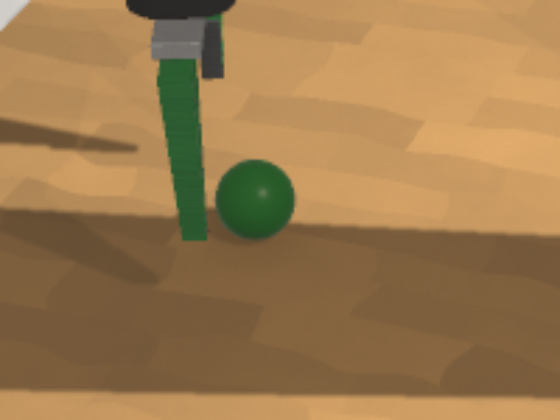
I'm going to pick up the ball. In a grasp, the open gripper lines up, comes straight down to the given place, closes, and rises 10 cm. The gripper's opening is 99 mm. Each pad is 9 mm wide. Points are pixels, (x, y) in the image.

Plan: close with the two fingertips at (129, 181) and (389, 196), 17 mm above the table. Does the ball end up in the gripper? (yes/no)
yes
